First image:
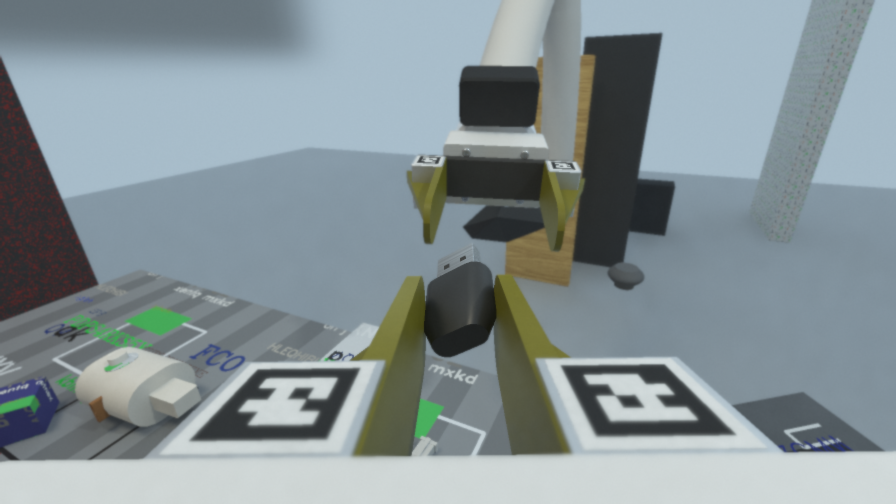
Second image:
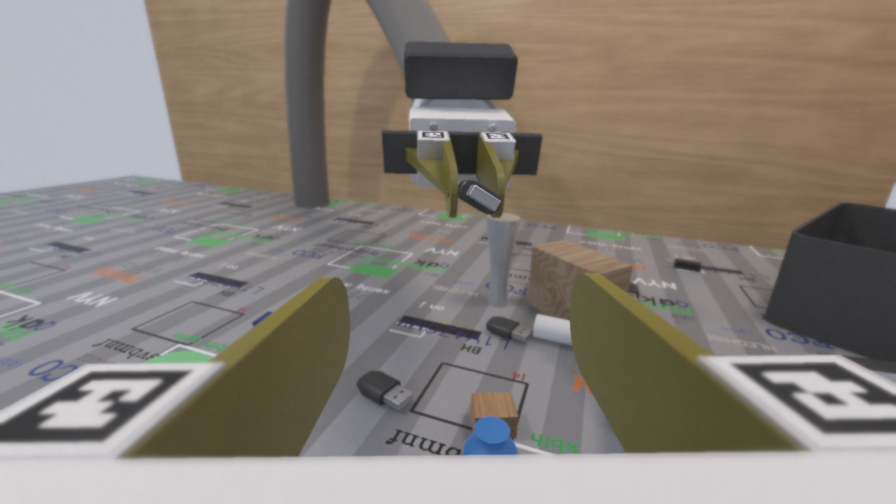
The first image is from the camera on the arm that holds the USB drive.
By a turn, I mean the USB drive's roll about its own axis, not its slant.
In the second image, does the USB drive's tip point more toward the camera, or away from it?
Toward

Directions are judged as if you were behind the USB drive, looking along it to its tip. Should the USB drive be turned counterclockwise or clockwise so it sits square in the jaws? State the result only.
Clockwise

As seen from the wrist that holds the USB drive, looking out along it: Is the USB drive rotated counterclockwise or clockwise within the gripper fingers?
Counterclockwise
